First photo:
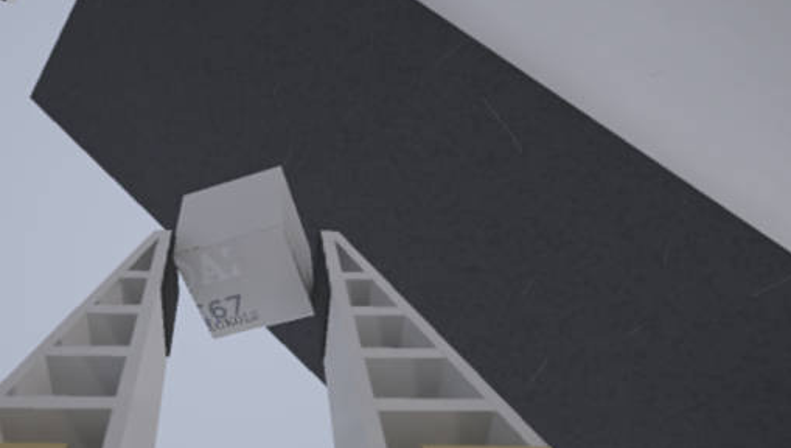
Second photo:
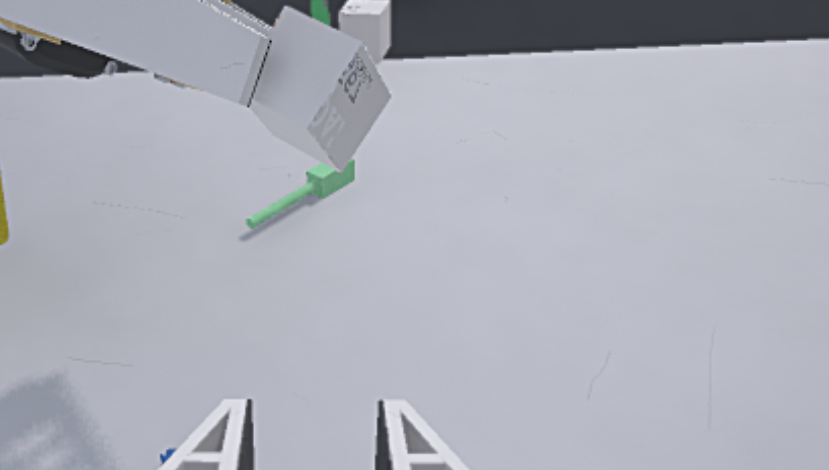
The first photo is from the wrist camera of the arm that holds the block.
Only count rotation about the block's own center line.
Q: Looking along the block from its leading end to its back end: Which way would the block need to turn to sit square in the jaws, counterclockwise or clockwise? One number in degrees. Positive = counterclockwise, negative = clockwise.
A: 20

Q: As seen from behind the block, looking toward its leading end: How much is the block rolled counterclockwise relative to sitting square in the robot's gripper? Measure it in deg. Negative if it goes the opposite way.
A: 20

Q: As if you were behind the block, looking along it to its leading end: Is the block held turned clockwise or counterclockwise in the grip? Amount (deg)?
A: 20° counterclockwise
